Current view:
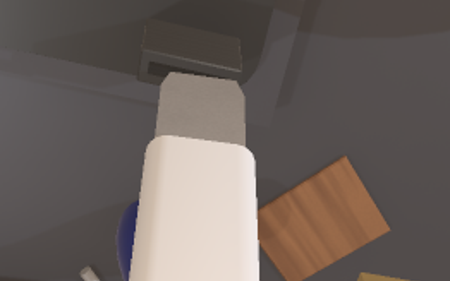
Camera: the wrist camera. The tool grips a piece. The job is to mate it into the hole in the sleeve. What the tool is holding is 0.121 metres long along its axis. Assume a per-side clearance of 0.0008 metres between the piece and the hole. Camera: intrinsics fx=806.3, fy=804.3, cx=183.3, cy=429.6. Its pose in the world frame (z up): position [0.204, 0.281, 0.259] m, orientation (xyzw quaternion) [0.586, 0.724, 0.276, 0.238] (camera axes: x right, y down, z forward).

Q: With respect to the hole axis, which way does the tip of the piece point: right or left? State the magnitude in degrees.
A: 0.9° right
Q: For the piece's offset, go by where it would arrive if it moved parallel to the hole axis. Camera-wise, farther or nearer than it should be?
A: Nearer
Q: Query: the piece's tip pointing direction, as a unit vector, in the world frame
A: [-0.11, 0.00, -0.99]
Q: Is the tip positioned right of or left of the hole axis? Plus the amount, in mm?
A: 3.5 mm right
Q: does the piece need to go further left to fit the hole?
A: yes
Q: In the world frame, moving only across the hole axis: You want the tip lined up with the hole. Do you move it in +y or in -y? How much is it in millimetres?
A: 2.7 mm -y
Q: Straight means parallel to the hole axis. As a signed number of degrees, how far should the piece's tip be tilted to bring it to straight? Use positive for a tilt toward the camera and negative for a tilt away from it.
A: -6.0°
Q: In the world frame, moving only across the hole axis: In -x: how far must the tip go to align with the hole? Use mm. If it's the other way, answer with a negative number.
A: -4.2
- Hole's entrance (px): (189, 76)
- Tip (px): (203, 77)
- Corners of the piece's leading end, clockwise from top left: (170, 71), (236, 80), (235, 84), (170, 75)
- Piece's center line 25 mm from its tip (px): (200, 129)
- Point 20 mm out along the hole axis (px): (188, 105)
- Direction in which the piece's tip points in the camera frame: [0.04, -0.75, 0.66]
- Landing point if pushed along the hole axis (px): (203, 62)
